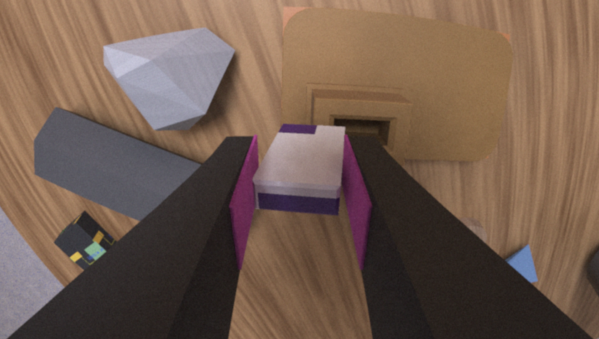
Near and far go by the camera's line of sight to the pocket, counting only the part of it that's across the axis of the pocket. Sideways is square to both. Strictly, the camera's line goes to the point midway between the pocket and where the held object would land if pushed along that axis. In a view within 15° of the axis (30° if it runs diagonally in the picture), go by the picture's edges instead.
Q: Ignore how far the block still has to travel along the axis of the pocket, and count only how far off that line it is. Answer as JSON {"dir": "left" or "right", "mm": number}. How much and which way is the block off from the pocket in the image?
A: {"dir": "left", "mm": 15.5}

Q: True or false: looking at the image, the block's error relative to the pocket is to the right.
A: False

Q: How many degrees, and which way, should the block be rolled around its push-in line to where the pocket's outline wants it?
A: 2° clockwise.

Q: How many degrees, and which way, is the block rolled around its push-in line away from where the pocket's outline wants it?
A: 2° counterclockwise.

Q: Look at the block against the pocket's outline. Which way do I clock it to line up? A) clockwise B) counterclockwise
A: A

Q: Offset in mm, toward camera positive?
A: 11.7 mm

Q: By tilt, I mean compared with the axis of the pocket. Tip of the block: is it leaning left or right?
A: Right.

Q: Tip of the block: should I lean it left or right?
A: Left.
